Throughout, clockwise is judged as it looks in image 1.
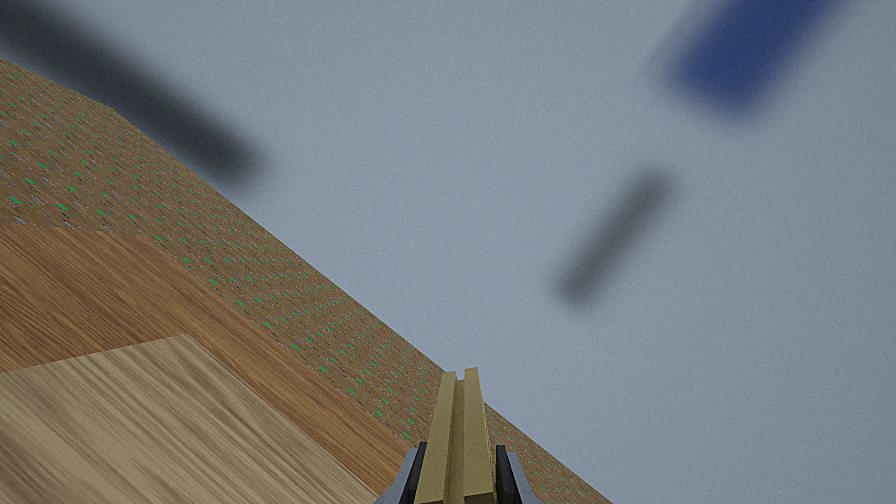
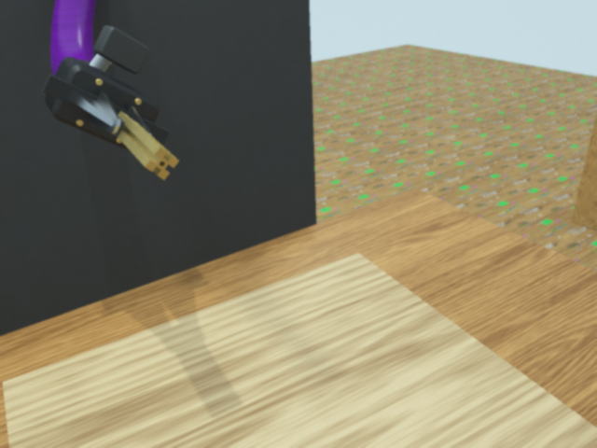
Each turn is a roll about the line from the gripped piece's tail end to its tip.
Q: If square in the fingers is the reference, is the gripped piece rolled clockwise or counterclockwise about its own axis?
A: Counterclockwise
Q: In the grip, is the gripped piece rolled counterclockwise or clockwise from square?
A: Counterclockwise
